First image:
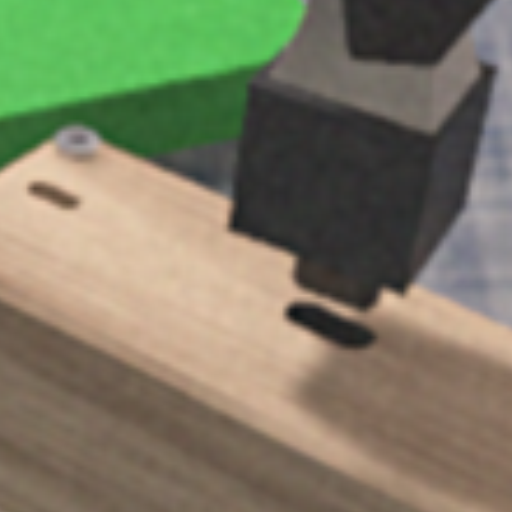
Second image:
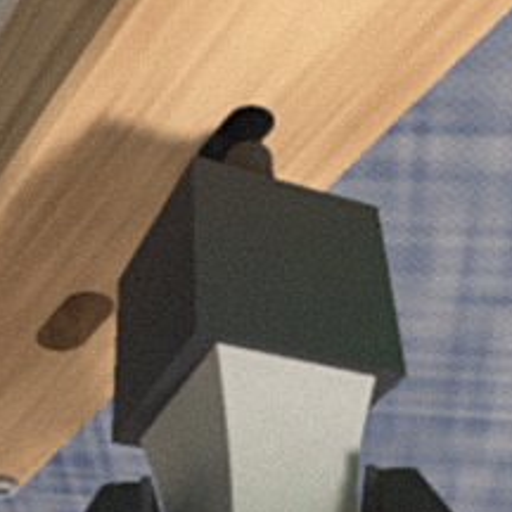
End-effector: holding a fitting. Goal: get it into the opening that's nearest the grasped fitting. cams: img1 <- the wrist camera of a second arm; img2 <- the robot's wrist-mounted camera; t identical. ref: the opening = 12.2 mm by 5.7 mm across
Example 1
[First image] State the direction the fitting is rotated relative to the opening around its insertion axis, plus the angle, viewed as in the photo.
counterclockwise, 9.0°
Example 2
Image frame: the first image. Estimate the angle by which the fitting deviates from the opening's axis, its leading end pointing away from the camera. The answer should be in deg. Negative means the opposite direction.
2.4
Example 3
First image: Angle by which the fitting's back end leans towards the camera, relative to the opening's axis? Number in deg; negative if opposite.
2.4
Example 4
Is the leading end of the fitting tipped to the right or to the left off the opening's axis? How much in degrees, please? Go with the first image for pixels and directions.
Left, 1.0°
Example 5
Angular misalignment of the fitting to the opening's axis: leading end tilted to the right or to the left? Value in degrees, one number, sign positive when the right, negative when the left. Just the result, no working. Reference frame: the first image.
-1.0
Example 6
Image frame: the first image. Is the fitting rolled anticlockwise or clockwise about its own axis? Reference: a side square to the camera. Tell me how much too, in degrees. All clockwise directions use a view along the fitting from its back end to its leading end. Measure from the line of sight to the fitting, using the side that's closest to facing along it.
Clockwise, 16.2°
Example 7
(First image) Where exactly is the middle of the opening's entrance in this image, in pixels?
[329, 324]
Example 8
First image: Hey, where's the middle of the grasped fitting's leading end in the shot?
[335, 290]
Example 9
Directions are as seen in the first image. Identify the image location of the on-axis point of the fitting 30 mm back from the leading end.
[373, 89]
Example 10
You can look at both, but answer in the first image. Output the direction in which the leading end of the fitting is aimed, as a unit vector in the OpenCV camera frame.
[-0.14, 0.75, 0.65]
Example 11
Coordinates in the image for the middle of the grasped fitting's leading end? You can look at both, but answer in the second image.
[238, 172]
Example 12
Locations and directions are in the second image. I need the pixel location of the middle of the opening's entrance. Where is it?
[234, 140]
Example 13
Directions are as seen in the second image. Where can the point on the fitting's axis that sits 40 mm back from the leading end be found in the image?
[256, 484]
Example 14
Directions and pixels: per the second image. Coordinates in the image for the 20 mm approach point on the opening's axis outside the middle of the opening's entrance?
[249, 268]
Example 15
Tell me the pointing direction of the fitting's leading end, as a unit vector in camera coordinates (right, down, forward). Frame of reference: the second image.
[-0.02, -0.77, 0.63]
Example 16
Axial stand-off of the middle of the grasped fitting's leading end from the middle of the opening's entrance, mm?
5.4 mm
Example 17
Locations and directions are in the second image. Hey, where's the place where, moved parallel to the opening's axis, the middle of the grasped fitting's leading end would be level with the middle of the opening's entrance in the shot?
[234, 140]
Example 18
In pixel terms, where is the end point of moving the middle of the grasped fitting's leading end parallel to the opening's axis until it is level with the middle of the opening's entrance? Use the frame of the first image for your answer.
[329, 324]
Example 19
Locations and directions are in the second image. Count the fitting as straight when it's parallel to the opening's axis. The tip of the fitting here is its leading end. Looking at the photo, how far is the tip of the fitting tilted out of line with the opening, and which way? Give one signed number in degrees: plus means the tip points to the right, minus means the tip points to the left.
2.6°
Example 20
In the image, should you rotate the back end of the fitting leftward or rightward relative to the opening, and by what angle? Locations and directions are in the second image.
Rightward, 2.6°
